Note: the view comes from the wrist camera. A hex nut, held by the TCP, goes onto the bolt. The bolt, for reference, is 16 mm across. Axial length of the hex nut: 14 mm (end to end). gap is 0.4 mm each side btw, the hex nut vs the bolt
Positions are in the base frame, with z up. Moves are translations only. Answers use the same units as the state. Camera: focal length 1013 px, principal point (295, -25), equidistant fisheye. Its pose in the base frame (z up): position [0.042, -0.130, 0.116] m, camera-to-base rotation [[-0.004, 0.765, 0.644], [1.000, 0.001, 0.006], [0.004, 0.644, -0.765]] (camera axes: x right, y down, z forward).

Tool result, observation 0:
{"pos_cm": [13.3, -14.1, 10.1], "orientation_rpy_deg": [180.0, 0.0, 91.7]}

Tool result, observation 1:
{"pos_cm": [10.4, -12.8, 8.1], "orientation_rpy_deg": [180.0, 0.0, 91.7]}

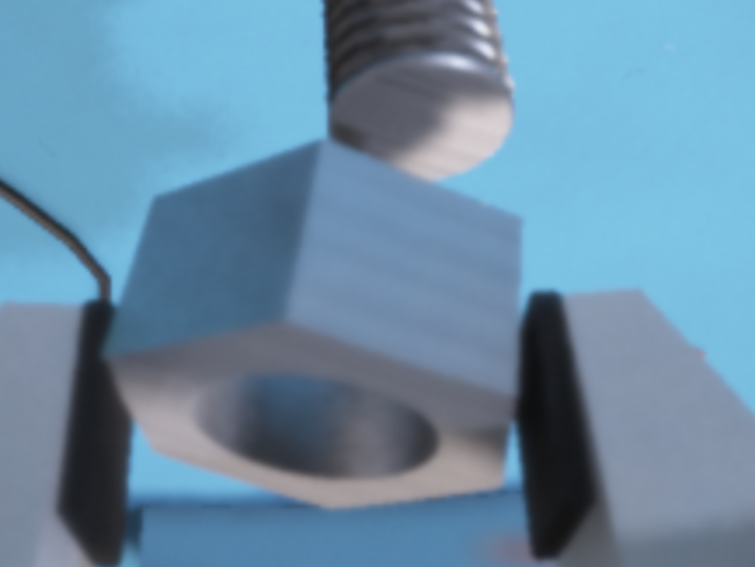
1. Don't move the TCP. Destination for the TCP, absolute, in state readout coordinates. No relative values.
[10.4, -12.8, 8.1]
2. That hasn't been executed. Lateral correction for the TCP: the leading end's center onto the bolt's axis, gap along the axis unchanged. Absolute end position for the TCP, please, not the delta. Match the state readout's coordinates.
[10.3, -12.1, 8.1]
